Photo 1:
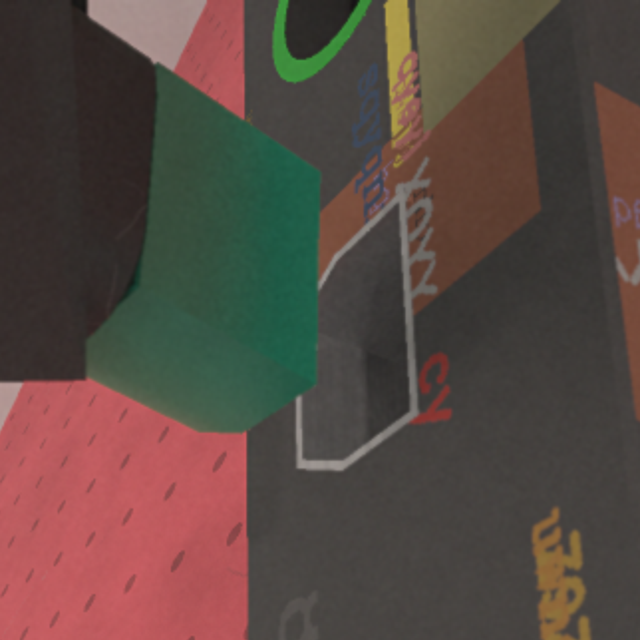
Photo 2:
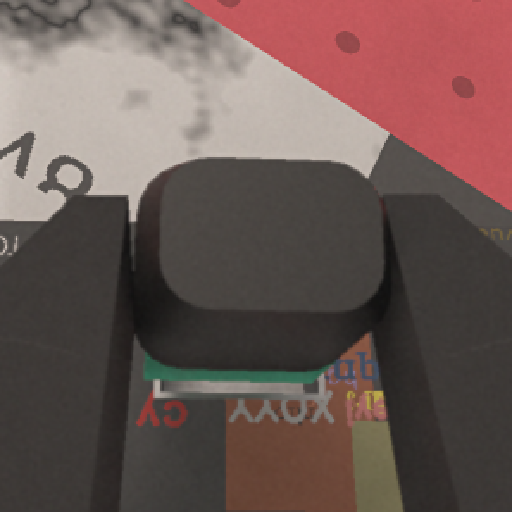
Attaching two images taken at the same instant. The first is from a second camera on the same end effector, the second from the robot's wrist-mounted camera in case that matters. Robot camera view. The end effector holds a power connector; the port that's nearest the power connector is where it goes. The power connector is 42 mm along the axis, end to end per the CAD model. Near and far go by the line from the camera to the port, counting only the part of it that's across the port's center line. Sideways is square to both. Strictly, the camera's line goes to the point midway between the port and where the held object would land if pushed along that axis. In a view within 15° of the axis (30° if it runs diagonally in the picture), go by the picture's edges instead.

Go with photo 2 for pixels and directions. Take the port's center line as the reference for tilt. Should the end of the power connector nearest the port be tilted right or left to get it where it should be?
right
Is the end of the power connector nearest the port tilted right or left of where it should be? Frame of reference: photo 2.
left
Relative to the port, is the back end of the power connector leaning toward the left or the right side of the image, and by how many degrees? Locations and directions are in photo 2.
Toward the right side, 4 degrees
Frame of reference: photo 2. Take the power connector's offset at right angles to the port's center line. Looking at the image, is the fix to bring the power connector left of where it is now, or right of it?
The fix is to bring it right.
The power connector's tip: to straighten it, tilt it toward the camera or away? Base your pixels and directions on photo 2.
Toward, by 7°.
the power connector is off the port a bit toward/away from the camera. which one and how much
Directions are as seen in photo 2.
toward, 1.7 mm
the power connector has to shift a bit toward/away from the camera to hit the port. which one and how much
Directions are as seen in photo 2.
away, 1.7 mm
